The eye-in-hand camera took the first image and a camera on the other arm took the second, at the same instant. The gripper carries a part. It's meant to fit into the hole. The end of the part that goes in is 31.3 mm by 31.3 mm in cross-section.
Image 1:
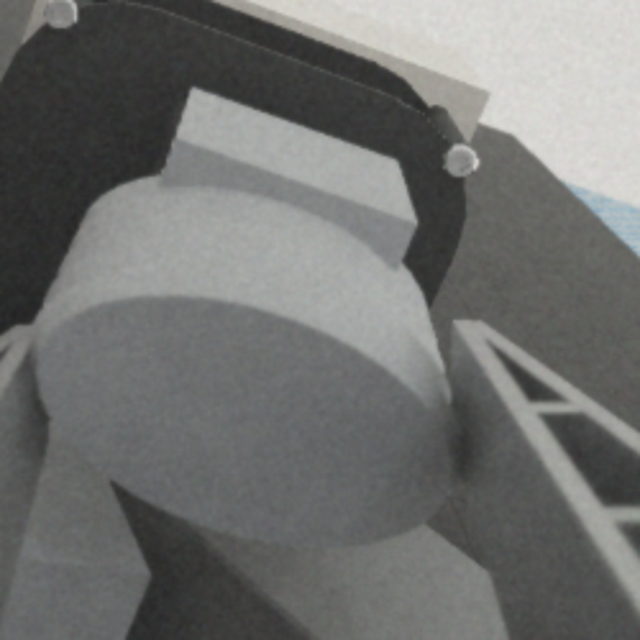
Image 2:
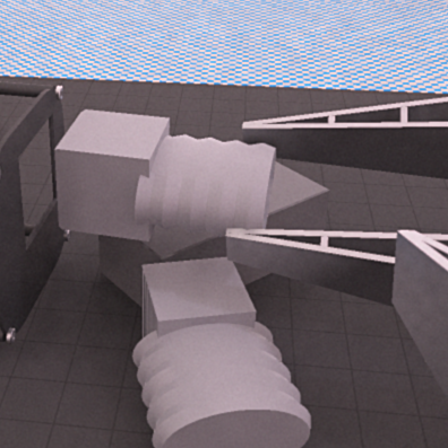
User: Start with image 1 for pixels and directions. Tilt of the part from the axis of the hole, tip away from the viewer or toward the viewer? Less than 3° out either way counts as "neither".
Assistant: neither

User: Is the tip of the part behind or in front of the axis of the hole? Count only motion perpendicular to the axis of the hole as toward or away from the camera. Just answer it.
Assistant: in front

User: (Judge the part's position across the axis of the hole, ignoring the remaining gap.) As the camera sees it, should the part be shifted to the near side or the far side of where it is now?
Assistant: the far side

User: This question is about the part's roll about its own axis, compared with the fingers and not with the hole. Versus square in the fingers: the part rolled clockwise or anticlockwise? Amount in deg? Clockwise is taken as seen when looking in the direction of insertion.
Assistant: clockwise, 21°

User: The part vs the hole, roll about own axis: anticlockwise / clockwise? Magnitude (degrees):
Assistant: anticlockwise, 1°

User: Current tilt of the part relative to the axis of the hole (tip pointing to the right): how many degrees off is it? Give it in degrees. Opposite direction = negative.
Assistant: 1

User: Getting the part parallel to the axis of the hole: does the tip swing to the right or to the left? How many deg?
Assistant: left, 1°
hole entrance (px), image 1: [251, 241]
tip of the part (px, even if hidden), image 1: [257, 218]
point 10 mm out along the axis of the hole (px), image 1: [251, 262]
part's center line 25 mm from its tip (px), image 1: [254, 275]
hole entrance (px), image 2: [40, 180]
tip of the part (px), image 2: [70, 167]
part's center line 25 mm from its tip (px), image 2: [139, 176]
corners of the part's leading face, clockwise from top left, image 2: [81, 112], [83, 183], [58, 225], [54, 149]
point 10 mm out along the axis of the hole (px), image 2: [66, 183]
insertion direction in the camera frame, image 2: [-0.97, -0.10, 0.23]
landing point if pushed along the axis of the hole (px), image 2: [37, 164]
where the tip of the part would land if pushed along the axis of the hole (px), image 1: [257, 195]

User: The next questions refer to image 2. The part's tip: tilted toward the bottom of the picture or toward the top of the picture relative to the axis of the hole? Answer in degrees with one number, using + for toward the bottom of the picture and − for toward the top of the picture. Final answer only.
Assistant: -1
